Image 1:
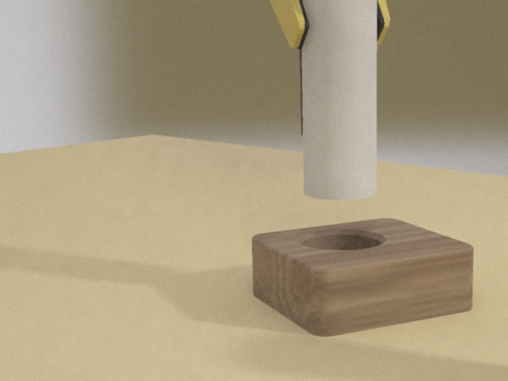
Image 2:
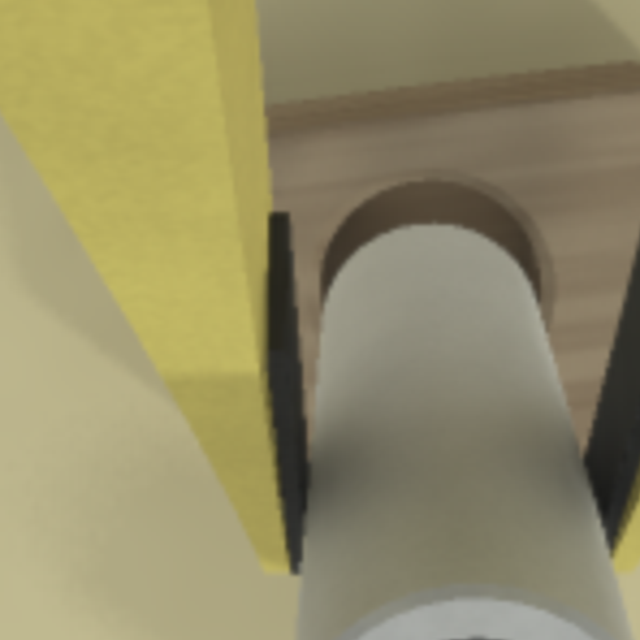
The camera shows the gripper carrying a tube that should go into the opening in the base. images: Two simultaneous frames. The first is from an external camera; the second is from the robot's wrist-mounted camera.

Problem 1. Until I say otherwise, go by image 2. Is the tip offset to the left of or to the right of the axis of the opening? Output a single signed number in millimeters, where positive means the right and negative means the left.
-0.4
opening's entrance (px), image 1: (341, 239)
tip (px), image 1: (339, 192)
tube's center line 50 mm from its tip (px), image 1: (339, 36)
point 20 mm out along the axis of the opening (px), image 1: (340, 179)
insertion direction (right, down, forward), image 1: [0.03, 0.98, 0.18]
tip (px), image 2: (430, 329)
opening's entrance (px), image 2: (430, 291)
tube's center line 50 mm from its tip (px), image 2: (447, 495)
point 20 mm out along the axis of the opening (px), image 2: (435, 339)
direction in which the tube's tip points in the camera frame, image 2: [0.00, -0.45, 0.89]
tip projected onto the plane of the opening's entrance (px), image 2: (427, 292)
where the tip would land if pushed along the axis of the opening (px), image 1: (340, 239)
